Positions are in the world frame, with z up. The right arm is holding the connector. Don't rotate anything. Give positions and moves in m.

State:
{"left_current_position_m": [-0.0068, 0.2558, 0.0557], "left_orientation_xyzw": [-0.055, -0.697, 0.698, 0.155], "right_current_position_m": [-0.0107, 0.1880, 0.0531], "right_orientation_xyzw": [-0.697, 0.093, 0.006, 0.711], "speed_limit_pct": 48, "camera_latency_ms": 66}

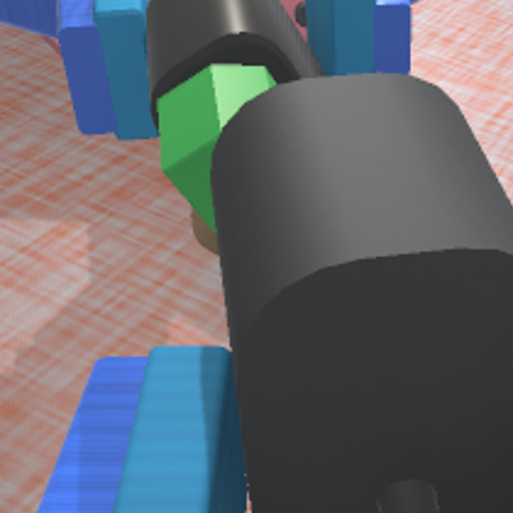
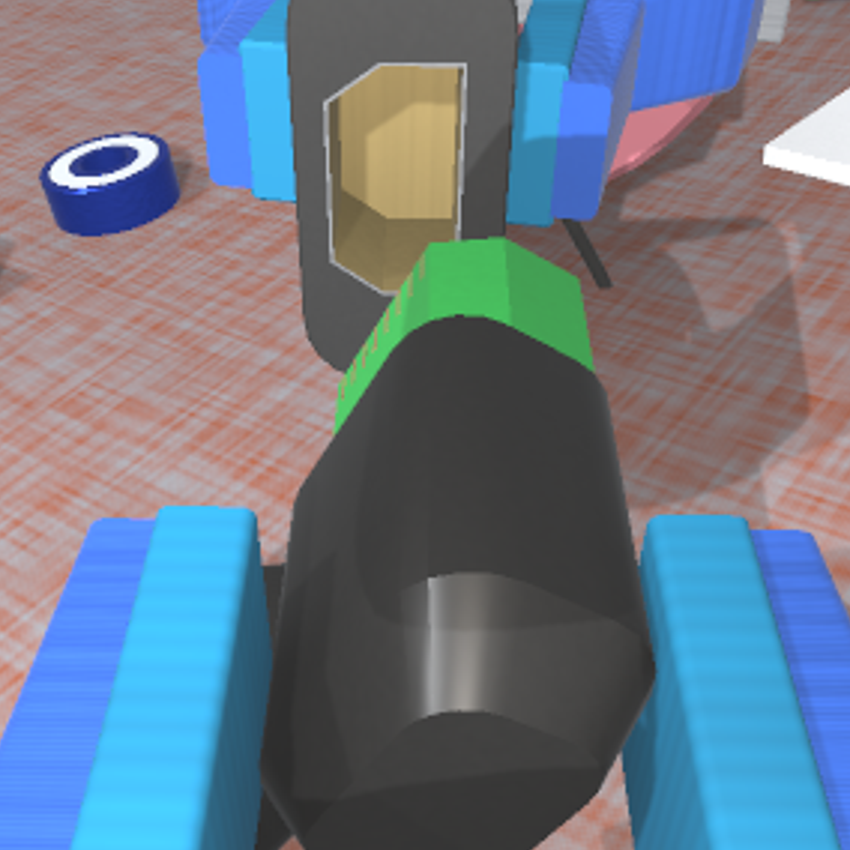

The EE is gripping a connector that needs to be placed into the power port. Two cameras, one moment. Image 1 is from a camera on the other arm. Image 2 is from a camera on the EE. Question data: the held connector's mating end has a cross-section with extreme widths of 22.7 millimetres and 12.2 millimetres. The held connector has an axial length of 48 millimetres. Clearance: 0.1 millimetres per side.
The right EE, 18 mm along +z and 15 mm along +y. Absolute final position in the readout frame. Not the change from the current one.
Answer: [-0.0107, 0.2030, 0.0711]
